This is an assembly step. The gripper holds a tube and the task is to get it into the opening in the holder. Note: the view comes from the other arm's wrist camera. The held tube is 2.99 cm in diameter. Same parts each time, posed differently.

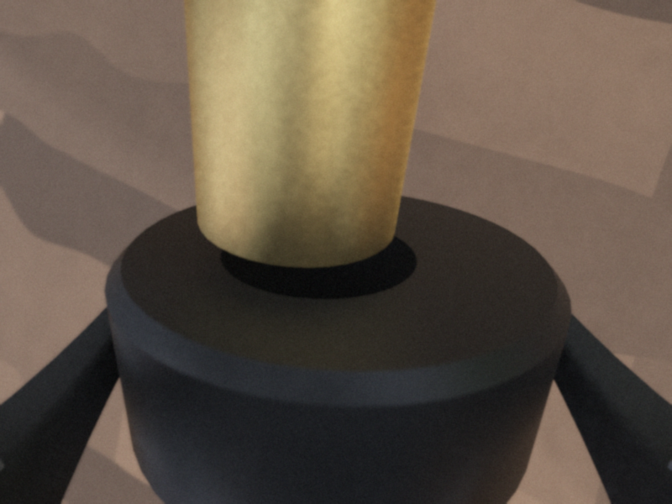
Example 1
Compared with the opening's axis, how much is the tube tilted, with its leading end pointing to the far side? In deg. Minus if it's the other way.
6
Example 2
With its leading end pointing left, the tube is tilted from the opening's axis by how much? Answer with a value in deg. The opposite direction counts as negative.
3
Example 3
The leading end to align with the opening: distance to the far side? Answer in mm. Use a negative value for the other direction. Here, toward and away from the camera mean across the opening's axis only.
-1.4
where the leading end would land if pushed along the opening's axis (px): (298, 247)
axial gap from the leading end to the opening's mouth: 5.1 mm

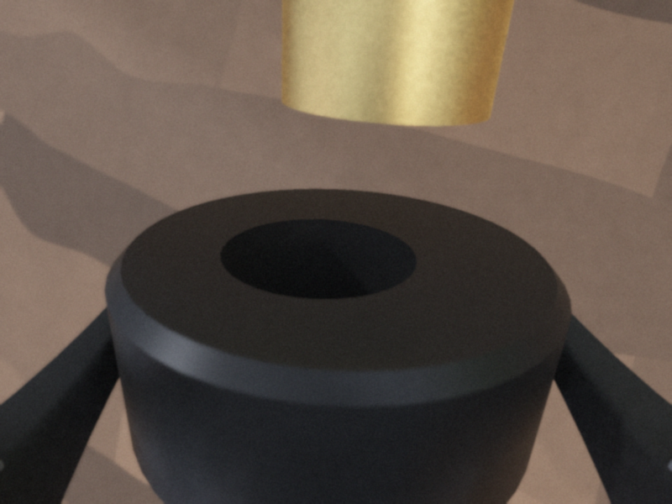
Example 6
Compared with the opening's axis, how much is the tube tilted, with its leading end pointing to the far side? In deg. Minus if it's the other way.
2
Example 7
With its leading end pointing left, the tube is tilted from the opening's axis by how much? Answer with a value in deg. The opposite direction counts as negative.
1
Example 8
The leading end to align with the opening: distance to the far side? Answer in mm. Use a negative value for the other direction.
-4.6
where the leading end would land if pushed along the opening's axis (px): (372, 243)
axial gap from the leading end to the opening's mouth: 21.7 mm

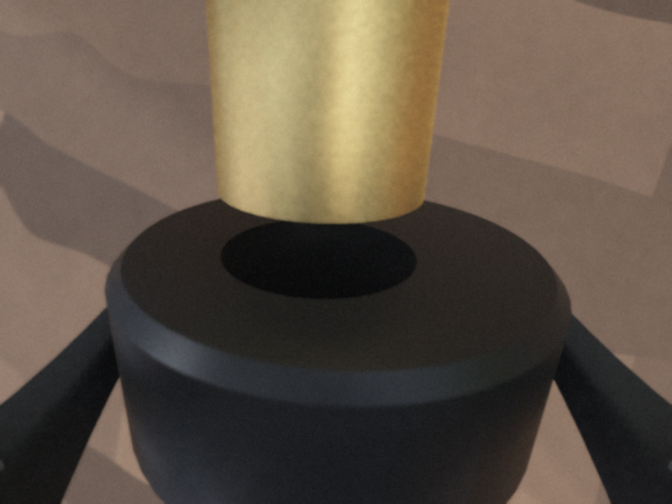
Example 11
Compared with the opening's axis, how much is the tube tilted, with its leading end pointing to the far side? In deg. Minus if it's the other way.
0
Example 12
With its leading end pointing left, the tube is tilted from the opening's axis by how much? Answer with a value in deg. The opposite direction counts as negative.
0
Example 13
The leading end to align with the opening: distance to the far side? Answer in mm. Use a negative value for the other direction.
0.0
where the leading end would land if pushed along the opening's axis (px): (319, 251)
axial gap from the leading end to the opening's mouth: 10.0 mm

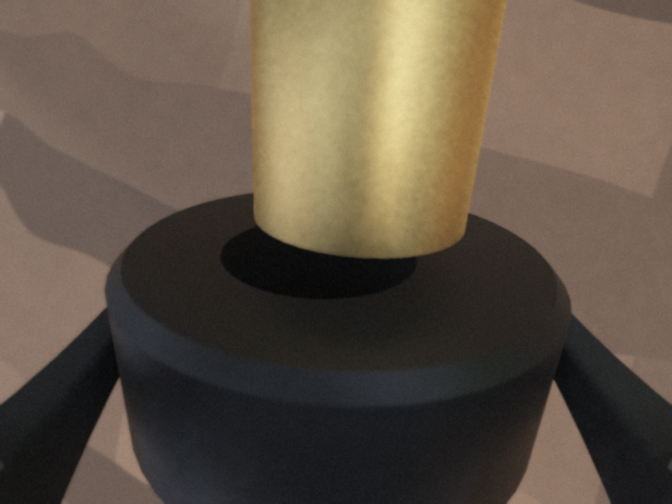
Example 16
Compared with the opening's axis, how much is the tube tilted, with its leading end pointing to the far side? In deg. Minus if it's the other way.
0
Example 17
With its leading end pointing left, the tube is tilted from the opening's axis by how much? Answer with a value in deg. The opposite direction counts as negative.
1
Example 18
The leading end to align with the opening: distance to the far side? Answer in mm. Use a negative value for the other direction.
2.7
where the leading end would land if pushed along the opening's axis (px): (355, 260)
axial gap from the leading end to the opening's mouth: 7.2 mm

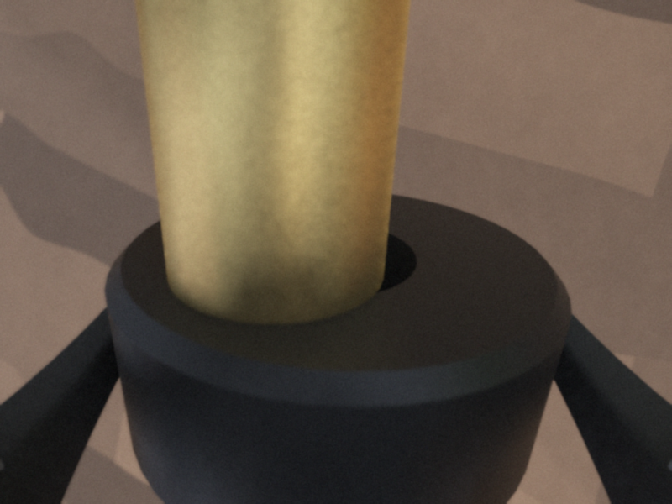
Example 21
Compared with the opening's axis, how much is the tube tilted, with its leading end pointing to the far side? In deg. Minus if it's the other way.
0
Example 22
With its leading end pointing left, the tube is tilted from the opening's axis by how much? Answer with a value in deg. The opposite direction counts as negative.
0
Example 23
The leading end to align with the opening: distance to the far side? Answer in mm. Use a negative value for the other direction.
6.1
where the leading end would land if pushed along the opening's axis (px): (278, 267)
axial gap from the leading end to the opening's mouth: 0.1 mm

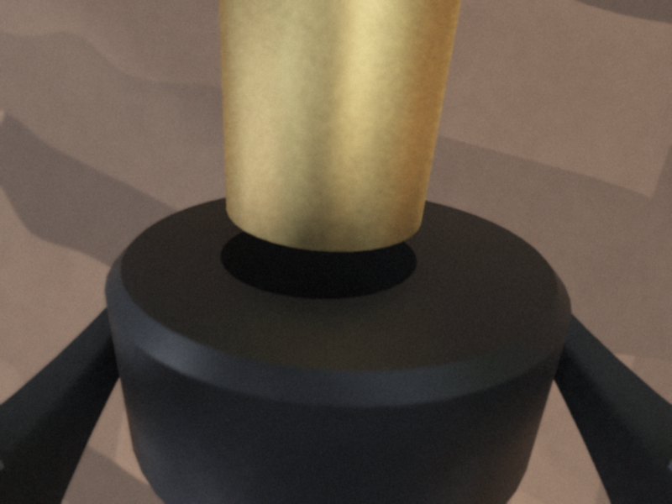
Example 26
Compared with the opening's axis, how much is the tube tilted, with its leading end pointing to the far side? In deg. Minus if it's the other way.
4
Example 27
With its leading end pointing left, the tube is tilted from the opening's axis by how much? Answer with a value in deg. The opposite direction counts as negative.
2
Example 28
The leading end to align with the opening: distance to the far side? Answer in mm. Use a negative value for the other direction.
-2.4
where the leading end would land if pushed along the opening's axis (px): (323, 245)
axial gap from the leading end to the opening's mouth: 6.4 mm

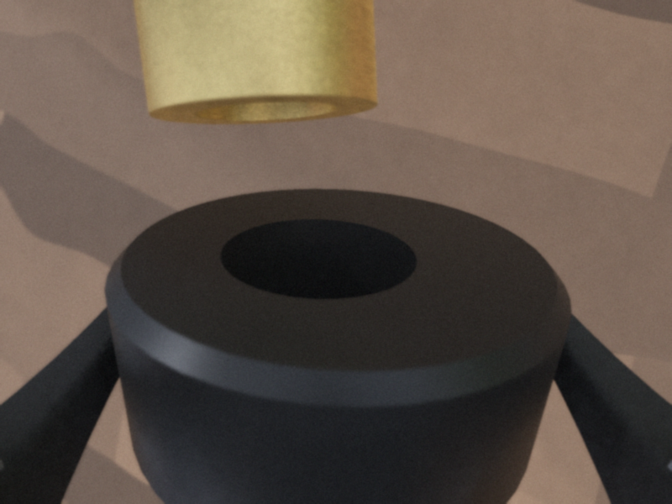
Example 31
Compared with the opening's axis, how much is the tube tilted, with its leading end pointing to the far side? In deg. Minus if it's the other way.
-13
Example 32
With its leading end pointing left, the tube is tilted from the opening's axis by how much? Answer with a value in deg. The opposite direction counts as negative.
-5
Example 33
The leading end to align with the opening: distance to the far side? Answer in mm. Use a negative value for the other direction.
0.5
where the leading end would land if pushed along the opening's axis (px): (269, 252)
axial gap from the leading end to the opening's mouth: 20.6 mm

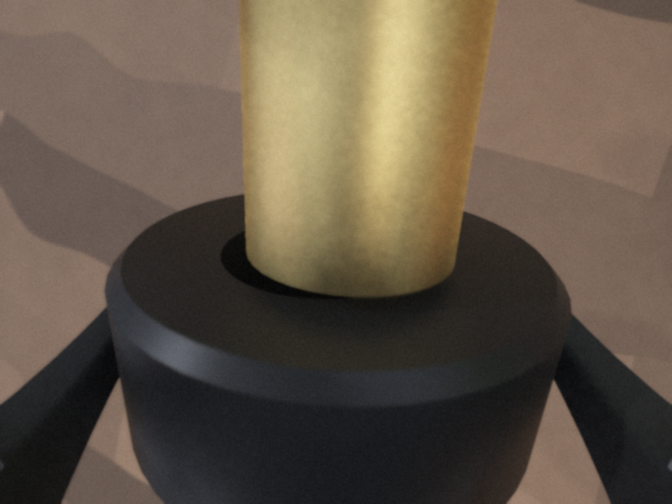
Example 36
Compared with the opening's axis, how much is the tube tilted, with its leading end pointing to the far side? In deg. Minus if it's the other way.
-1
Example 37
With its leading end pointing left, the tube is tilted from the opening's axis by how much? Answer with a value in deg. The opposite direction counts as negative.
0
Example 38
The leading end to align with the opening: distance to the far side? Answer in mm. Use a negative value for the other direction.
3.9
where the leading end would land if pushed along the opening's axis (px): (349, 263)
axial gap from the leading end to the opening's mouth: 2.3 mm
